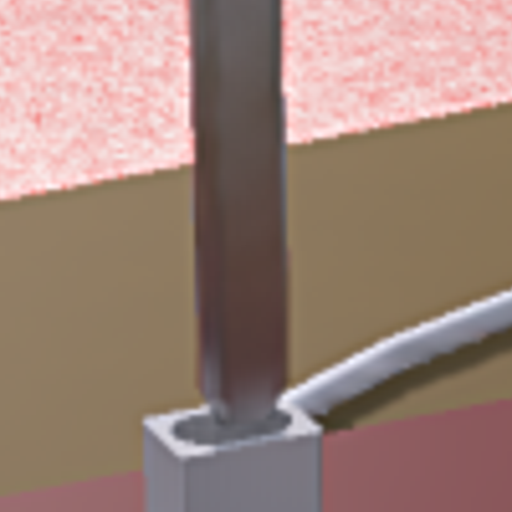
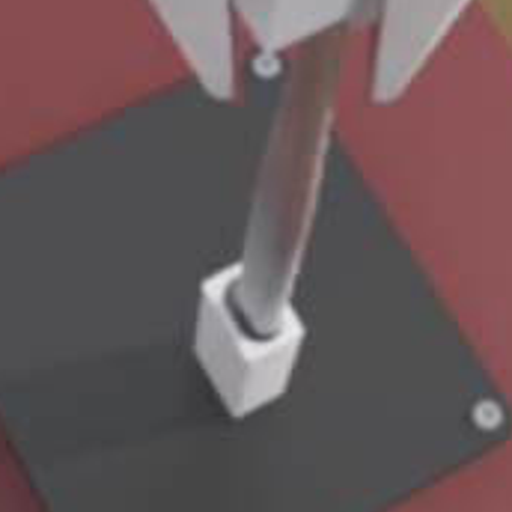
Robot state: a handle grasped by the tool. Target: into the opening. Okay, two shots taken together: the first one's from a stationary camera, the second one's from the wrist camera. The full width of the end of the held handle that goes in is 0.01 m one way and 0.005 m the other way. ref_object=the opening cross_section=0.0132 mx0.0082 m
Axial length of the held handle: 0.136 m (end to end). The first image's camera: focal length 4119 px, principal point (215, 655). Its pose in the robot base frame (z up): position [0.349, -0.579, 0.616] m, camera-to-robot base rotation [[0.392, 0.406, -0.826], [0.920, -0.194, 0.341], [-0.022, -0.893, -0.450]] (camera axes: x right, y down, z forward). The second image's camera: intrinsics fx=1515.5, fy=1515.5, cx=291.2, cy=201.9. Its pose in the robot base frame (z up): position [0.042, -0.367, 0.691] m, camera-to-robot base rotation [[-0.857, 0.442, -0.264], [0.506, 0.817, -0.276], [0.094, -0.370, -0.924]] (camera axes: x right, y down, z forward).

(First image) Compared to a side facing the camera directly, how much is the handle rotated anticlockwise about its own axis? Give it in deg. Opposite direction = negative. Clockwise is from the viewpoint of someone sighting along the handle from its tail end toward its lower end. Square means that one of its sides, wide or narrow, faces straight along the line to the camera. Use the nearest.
23
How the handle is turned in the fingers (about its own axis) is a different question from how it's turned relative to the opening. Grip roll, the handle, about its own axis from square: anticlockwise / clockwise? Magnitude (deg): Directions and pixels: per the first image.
31 degrees anticlockwise
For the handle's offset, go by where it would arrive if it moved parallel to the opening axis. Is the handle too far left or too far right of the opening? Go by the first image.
right
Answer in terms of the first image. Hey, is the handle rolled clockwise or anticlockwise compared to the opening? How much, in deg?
0 degrees
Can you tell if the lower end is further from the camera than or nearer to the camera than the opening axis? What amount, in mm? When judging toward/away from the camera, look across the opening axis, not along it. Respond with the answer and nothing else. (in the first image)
0.5 mm further
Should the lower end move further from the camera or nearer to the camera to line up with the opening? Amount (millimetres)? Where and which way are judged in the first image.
0.5 mm nearer
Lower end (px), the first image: (244, 418)
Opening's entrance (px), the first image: (231, 425)
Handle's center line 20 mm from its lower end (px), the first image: (240, 238)
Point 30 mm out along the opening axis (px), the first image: (225, 151)
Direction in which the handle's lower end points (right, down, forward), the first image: [0.02, 0.89, 0.45]
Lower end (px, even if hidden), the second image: (257, 314)
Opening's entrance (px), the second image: (252, 308)
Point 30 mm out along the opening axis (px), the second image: (266, 247)
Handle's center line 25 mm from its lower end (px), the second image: (268, 265)
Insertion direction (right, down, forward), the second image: [-0.09, 0.37, 0.92]
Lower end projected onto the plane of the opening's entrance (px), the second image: (256, 315)
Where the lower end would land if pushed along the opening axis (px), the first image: (244, 422)
